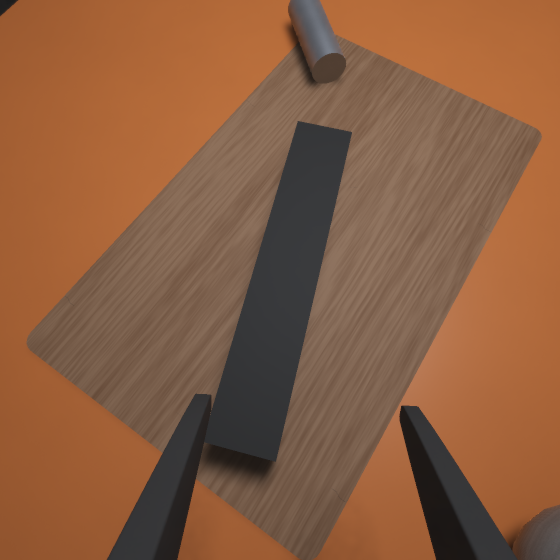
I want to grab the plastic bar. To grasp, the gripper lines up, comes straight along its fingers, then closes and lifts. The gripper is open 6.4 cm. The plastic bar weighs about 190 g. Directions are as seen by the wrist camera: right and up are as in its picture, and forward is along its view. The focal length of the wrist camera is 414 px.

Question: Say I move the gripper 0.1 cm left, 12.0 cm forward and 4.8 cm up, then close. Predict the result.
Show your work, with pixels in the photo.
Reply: Open fingertips: (240, 268) and (342, 273)
Their height above the table: 0.8 cm
Way in: clear.
The fingers overlap it by 3.1 cm from their tips.
Width at the pads: 4.2 cm
Once gripped, the pads press on it about 10° from head-on.
Weight: about 190 g
Center of mass: (287, 272)
The pads can hold that.
Answer: It's held firmly, and lifts cleanly.

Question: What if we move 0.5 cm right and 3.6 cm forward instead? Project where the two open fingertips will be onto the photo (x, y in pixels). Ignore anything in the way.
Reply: (236, 376) and (386, 385)

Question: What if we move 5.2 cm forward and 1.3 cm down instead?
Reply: (229, 395) and (367, 403)
